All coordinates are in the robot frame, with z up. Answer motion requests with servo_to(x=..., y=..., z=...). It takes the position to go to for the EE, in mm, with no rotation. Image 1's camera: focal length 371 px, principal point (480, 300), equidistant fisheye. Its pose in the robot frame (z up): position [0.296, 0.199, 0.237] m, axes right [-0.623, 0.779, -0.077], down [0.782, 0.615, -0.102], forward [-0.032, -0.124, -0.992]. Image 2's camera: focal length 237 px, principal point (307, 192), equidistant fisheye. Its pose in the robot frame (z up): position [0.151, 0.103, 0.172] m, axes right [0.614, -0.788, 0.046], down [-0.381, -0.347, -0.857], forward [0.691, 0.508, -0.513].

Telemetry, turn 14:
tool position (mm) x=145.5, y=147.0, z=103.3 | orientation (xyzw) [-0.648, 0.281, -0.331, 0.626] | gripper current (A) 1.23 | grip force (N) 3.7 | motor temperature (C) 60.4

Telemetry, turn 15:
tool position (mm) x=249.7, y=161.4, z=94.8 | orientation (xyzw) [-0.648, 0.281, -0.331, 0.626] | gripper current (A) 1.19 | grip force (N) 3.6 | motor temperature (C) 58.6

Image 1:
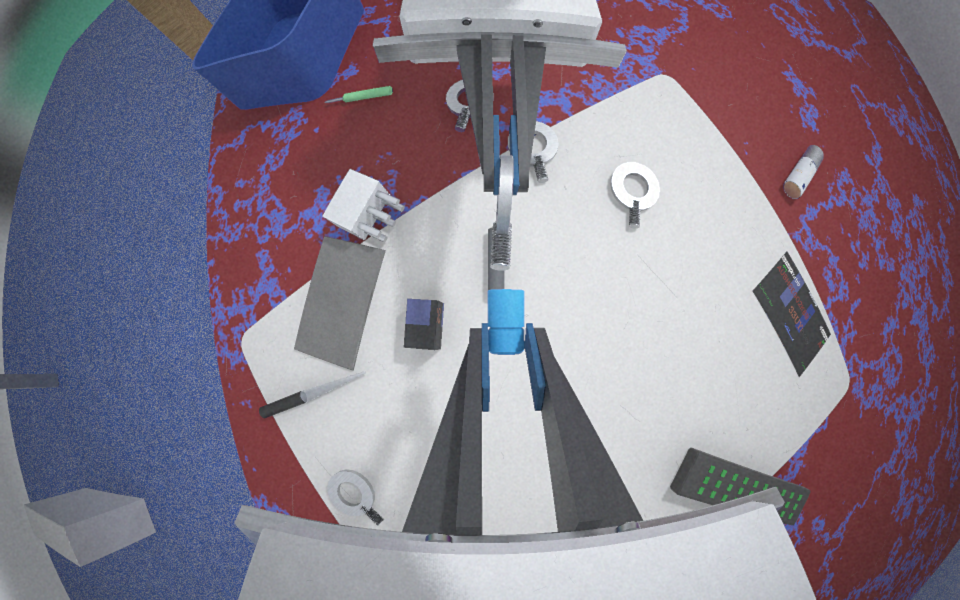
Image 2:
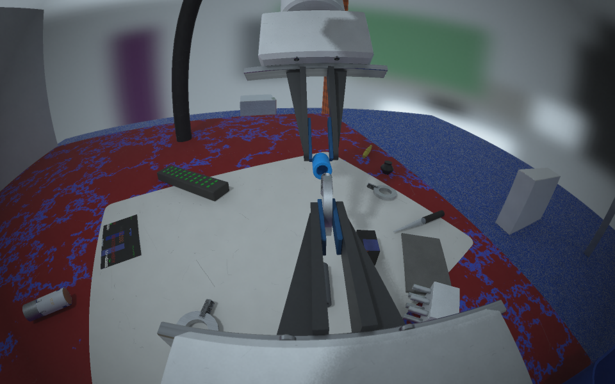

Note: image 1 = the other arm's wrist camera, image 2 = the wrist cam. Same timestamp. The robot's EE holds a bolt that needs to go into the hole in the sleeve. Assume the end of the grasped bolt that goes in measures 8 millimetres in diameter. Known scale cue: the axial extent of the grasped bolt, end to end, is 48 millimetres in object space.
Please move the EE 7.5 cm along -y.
servo_to(x=249.7, y=86.4, z=94.8)
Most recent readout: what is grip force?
3.6 N
